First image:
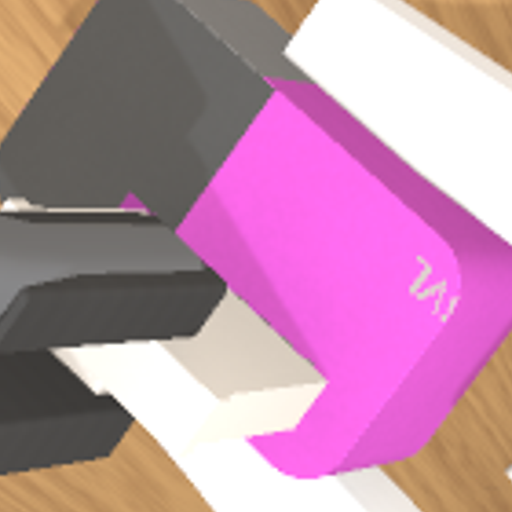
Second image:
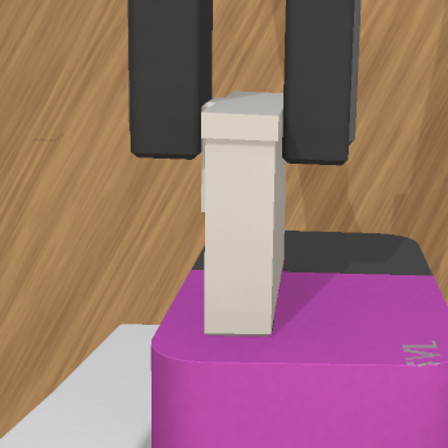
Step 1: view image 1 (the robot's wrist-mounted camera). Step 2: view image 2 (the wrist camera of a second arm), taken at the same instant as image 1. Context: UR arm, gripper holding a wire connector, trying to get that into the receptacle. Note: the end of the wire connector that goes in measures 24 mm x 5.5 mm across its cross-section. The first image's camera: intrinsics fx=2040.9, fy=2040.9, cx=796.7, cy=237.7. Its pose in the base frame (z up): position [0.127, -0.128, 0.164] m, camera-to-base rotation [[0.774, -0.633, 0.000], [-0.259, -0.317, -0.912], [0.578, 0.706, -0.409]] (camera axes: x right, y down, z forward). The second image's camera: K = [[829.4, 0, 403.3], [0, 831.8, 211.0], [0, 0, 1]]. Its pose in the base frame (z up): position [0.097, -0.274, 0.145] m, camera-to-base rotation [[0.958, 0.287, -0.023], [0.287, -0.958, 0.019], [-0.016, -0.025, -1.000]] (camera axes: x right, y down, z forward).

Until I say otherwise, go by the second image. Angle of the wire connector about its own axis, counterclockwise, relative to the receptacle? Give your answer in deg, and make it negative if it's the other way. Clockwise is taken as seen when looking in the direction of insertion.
0
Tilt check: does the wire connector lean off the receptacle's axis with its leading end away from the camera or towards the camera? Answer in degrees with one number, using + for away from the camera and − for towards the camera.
0
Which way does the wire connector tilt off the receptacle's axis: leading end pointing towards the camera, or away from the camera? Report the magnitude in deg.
0°
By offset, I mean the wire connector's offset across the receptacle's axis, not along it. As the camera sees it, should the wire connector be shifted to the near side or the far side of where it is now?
the far side
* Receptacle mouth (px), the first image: [202, 302]
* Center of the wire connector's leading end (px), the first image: [220, 318]
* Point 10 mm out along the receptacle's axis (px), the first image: [136, 305]
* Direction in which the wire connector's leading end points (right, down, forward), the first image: [0.29, 0.00, 0.96]
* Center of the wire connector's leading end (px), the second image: [249, 293]
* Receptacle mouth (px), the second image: [250, 288]
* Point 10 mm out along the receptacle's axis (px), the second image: [252, 190]
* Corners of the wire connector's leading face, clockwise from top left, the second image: [233, 260], [283, 261], [270, 337], [204, 336]
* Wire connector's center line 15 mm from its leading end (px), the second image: [252, 140]
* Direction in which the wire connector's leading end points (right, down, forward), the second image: [-0.05, 0.98, 0.20]
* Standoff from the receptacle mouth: 0.2 mm
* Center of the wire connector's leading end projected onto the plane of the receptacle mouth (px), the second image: [249, 295]
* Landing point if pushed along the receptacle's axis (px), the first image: [221, 317]
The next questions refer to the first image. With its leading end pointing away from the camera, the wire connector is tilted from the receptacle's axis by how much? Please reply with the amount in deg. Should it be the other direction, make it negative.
0
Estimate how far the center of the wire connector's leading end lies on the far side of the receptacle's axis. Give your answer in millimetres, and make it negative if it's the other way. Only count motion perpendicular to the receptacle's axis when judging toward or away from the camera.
-1.9
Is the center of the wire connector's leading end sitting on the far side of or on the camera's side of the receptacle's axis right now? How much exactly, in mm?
Camera's side, 1.9 mm
